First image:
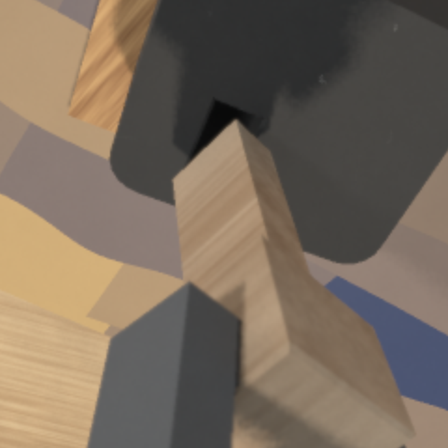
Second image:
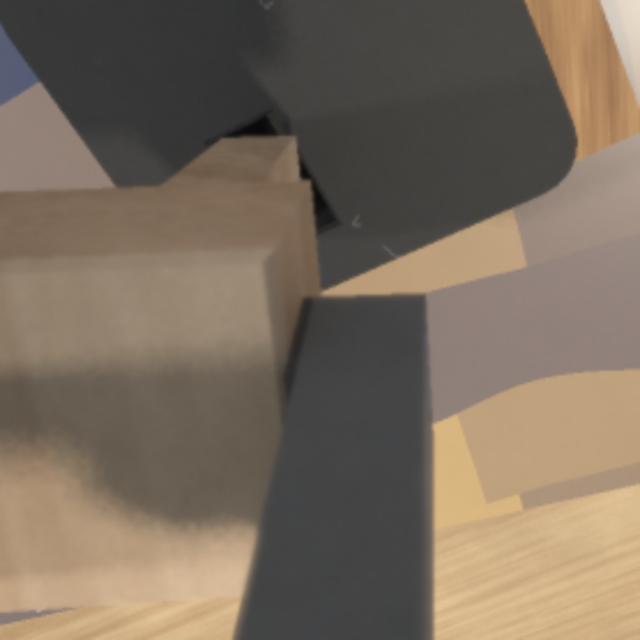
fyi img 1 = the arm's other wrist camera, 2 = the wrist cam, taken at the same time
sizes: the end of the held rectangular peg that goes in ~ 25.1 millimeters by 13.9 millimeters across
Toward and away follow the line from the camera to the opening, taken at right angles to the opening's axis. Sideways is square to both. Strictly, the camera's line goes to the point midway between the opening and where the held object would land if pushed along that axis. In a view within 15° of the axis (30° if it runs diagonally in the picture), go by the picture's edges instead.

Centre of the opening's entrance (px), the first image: (223, 147)
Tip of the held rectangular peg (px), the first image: (221, 165)
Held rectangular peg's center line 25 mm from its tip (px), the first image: (231, 210)
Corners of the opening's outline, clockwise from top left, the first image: (215, 101), (262, 120), (230, 188), (185, 172)
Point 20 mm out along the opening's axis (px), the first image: (219, 186)
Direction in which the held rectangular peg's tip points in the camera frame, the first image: [-0.19, -0.62, 0.76]
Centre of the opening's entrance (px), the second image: (274, 184)
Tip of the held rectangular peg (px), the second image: (266, 201)
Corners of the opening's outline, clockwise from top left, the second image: (210, 143), (272, 113), (336, 222), (277, 248)
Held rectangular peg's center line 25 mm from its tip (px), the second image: (245, 232)
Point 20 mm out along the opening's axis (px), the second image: (258, 222)
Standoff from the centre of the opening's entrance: 10.0 mm
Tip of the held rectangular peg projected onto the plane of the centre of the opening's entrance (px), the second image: (274, 183)
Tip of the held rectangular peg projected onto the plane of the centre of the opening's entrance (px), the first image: (223, 146)
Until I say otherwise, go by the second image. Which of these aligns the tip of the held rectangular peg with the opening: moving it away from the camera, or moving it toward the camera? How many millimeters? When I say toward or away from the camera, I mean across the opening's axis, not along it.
0.1 mm away
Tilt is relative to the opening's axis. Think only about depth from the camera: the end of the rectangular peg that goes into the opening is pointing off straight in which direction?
Away from the camera
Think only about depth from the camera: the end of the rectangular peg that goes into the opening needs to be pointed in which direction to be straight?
Toward the camera
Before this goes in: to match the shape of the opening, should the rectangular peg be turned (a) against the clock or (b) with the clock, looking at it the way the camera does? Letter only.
a
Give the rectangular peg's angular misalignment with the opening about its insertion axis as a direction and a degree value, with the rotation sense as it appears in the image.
clockwise 23.8 deg
